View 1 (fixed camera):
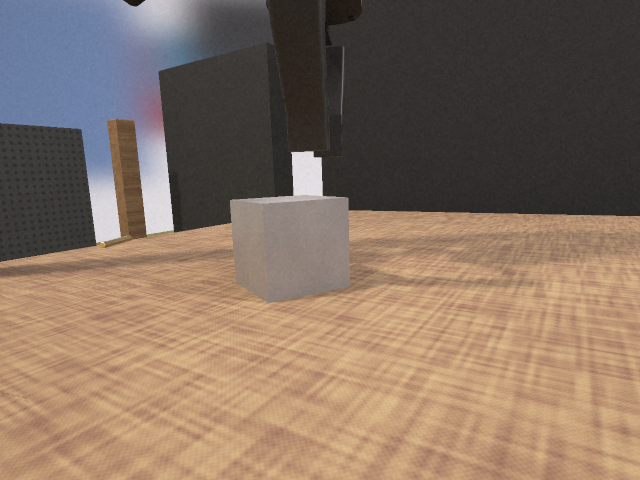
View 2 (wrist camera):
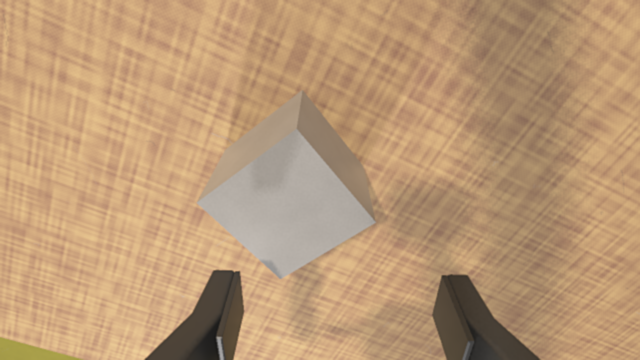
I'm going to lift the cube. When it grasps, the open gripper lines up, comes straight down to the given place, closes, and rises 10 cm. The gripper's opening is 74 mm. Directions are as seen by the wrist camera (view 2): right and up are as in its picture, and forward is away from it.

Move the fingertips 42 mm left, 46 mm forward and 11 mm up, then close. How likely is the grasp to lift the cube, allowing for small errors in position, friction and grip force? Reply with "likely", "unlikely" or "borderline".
unlikely
